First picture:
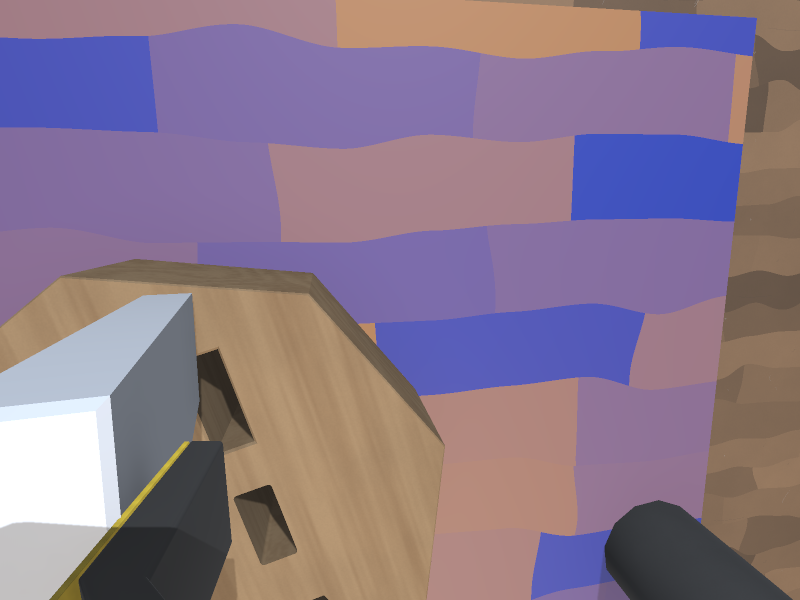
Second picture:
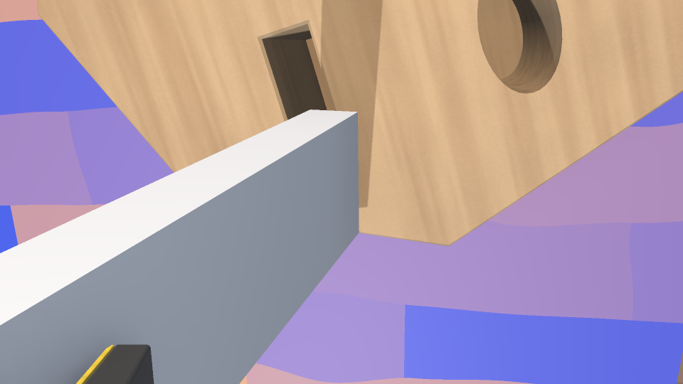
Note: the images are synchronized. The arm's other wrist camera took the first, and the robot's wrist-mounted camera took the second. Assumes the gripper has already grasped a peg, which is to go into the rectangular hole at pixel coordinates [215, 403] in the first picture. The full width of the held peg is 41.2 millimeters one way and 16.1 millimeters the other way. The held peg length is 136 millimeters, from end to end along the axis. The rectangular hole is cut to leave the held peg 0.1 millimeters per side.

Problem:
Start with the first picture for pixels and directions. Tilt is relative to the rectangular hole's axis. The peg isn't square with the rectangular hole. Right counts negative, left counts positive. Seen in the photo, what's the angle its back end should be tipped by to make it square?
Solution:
11°

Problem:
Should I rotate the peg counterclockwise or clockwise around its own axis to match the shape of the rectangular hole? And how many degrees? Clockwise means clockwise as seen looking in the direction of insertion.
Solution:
17° counterclockwise

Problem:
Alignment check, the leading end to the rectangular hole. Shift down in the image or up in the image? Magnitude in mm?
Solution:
25.0 mm down

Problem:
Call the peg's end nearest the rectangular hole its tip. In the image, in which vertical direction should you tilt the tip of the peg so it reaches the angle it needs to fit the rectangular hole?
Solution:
Up

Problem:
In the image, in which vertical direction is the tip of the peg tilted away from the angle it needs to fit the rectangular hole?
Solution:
Down
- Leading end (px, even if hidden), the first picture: [172, 349]
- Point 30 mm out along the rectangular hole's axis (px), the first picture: [196, 437]
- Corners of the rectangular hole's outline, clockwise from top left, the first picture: [175, 363], [217, 349], [254, 442], [214, 455]
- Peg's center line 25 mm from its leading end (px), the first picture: [164, 363]
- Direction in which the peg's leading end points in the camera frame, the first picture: [-0.34, -0.10, 0.94]
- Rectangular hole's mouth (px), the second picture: [302, 93]
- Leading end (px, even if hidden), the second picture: [336, 171]
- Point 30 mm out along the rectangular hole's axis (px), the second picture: [278, 103]
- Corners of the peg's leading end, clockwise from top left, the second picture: [315, 112], [355, 114], [356, 227], [319, 222]
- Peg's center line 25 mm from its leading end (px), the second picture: [306, 196]
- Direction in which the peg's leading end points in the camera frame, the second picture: [0.34, -0.32, 0.88]
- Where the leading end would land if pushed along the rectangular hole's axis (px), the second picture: [339, 166]
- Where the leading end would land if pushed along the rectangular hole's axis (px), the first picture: [177, 344]

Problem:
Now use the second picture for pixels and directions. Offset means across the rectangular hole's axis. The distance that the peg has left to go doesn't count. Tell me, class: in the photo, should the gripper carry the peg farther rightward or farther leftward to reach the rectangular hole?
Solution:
It should carry it farther leftward.

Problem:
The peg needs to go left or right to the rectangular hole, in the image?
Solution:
Left
